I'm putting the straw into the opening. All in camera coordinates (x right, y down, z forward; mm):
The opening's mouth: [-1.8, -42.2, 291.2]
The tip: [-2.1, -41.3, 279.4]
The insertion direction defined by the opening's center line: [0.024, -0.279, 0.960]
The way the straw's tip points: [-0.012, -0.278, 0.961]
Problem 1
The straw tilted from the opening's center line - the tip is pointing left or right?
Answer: left

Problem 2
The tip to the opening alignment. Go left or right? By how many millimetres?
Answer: right, 0.1 mm

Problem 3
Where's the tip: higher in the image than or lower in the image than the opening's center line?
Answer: higher
